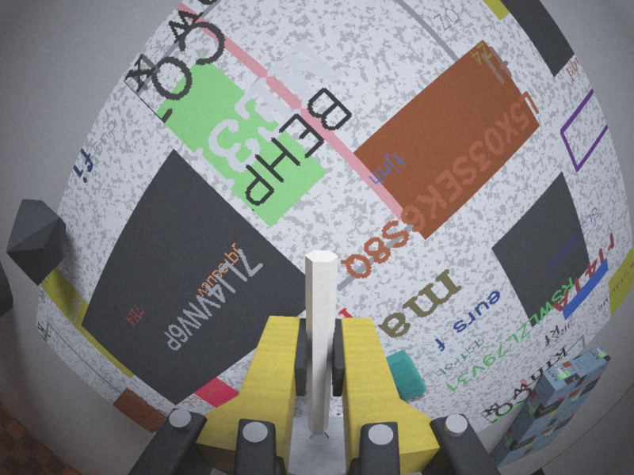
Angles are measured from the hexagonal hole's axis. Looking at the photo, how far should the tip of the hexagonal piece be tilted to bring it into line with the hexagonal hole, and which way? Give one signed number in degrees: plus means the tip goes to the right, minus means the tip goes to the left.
4°
